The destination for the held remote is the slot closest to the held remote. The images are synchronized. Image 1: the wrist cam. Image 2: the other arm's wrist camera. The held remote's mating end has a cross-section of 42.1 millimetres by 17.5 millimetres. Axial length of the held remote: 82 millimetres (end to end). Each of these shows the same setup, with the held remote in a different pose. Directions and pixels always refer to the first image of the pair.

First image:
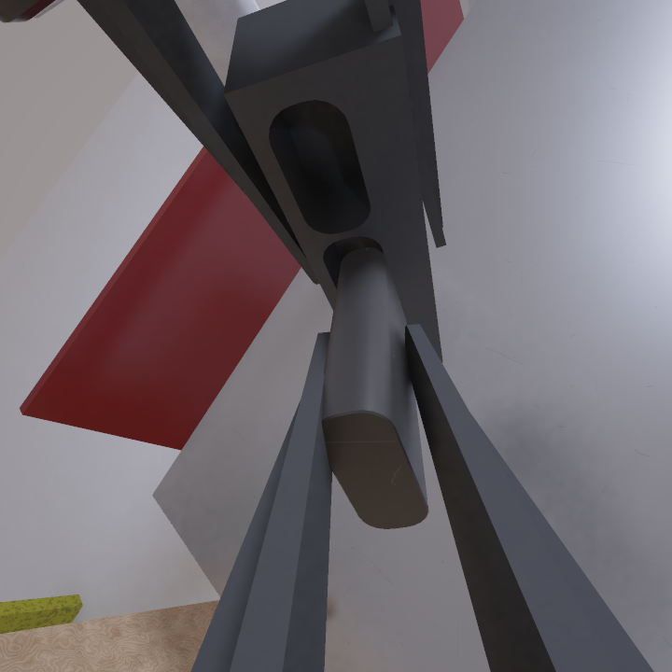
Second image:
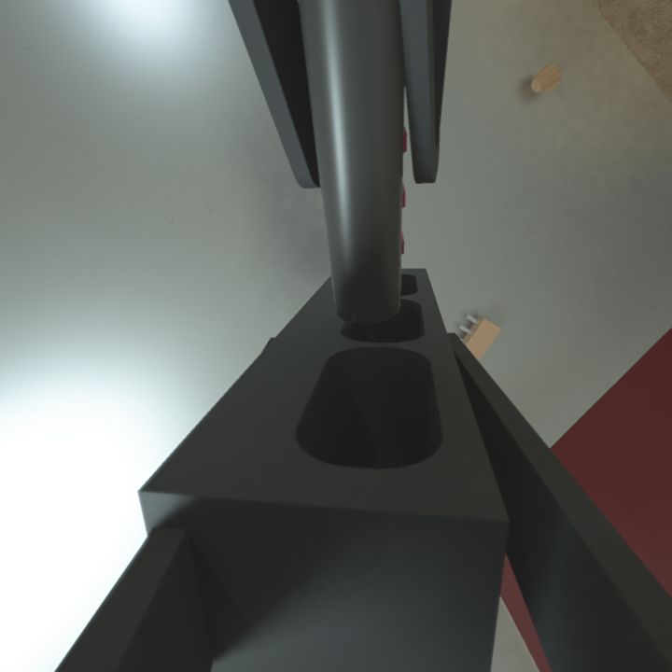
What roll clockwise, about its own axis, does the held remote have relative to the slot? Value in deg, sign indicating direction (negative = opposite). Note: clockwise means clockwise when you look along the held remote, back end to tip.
-5

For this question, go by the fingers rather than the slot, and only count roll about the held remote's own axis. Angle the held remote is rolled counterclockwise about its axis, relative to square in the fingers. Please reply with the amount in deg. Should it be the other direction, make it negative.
14

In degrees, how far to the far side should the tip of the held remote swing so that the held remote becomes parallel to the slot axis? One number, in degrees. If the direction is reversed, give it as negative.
-24

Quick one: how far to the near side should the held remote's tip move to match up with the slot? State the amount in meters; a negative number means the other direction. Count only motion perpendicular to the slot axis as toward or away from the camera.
-0.0030
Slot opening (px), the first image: [360, 278]
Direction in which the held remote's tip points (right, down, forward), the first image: [0.08, -0.57, 0.82]

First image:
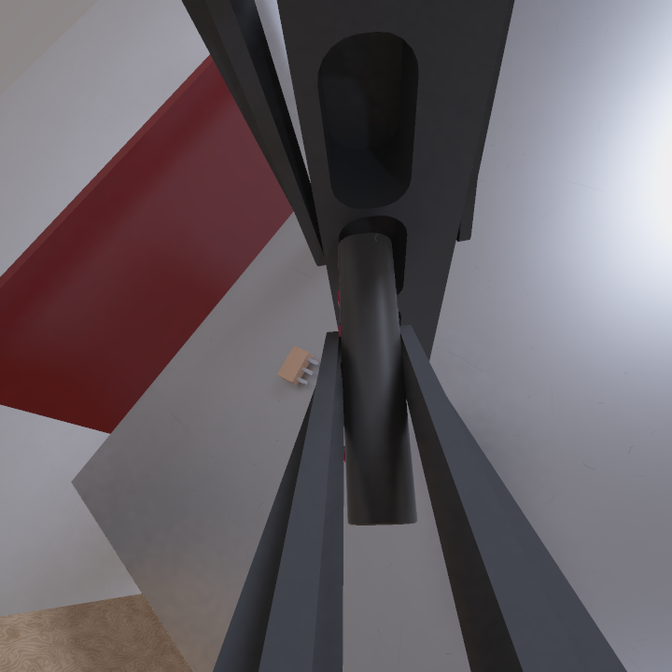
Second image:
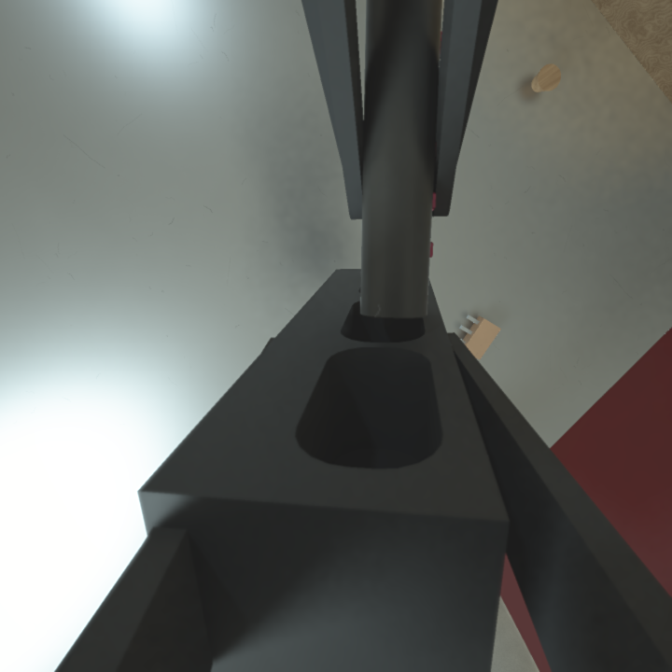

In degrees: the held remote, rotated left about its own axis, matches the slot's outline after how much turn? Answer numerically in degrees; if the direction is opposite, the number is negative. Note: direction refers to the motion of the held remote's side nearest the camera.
0

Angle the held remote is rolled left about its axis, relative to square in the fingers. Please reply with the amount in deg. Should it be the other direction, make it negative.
0

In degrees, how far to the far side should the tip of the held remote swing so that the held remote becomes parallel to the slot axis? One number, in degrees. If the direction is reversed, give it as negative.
8

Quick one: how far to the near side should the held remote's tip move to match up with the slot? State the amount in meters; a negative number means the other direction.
-0.0028
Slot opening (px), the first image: [373, 265]
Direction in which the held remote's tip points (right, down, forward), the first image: [-0.03, -0.93, 0.37]
